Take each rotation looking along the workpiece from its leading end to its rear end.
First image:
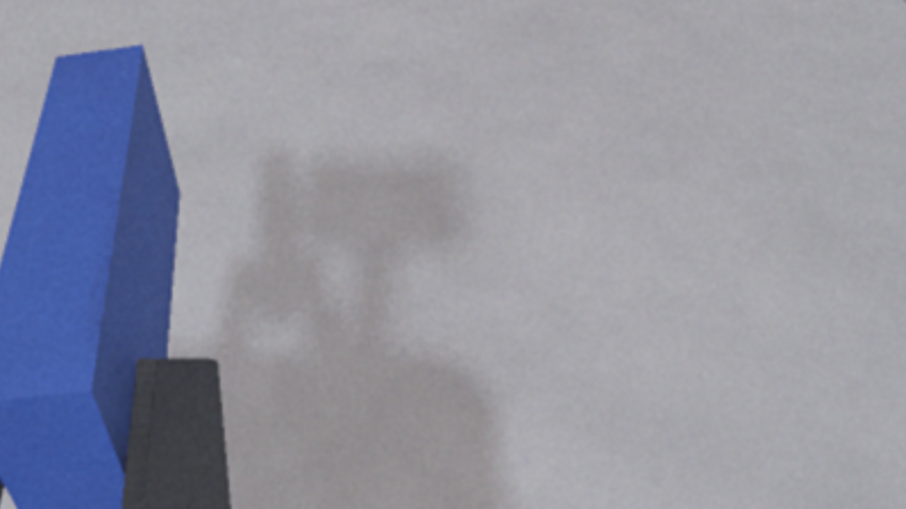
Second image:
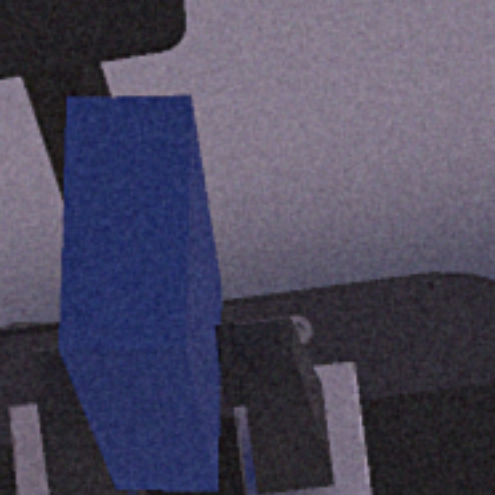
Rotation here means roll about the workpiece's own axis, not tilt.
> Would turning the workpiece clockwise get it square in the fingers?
no
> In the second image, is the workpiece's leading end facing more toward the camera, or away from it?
toward
